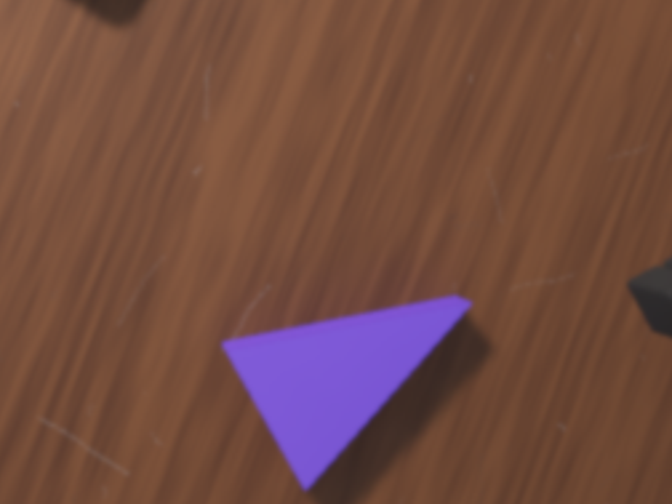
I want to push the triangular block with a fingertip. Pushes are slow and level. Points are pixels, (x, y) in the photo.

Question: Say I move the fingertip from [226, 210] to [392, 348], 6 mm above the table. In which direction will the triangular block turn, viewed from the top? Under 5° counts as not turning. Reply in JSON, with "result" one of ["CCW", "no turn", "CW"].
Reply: {"result": "CW"}
